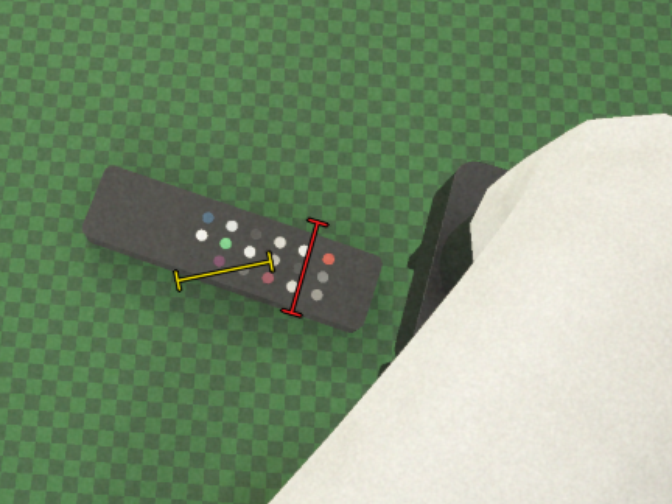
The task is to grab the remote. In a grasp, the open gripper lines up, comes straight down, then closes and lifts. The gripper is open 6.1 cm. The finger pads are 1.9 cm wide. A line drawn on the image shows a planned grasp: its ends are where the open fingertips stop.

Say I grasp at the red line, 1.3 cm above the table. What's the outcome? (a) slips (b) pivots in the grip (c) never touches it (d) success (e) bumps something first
d
